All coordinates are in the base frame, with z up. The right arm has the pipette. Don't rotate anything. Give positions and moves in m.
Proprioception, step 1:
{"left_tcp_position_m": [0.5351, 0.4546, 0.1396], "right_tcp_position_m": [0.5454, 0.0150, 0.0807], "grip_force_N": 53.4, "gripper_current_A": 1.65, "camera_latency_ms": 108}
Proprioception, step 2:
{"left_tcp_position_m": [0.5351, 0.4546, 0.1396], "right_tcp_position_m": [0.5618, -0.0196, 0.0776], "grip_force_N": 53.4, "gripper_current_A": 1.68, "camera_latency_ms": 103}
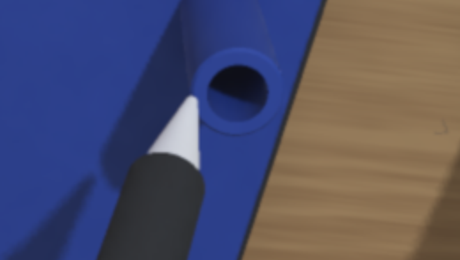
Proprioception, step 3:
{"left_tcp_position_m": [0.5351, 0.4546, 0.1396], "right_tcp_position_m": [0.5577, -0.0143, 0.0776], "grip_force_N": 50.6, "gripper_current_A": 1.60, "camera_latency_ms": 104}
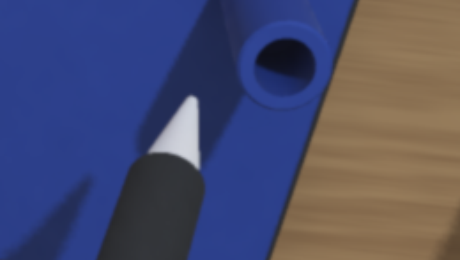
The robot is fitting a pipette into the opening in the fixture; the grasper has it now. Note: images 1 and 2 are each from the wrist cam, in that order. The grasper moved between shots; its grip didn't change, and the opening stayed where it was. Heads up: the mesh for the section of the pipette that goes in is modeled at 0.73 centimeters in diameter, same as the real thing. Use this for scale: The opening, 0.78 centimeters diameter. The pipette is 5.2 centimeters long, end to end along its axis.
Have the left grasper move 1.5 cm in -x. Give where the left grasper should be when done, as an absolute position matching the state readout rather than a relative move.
[0.5201, 0.4546, 0.1396]
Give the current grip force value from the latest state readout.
50.6 N
